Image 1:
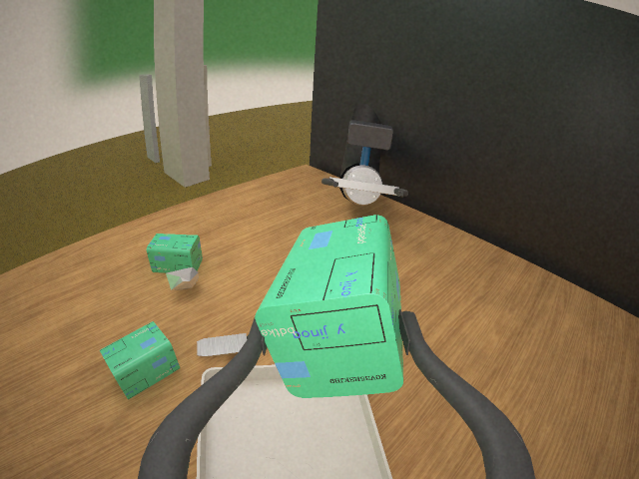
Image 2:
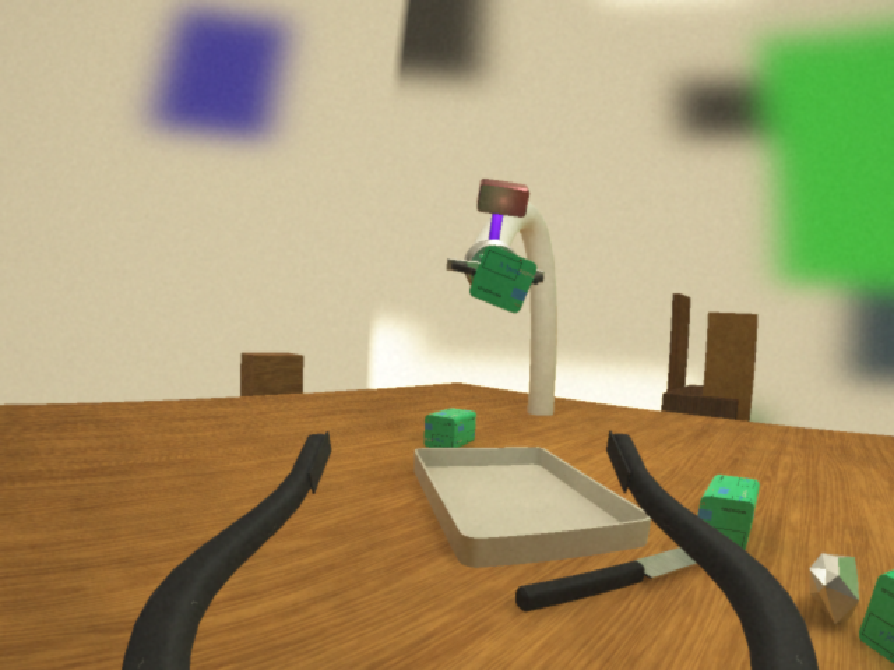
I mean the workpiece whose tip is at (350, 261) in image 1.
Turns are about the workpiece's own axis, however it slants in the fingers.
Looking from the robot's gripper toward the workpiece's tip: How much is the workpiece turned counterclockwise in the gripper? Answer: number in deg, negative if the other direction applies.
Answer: 14
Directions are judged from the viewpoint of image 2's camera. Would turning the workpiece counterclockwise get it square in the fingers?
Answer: Yes
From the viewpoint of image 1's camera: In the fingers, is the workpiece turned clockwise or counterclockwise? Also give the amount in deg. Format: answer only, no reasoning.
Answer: 14 degrees counterclockwise
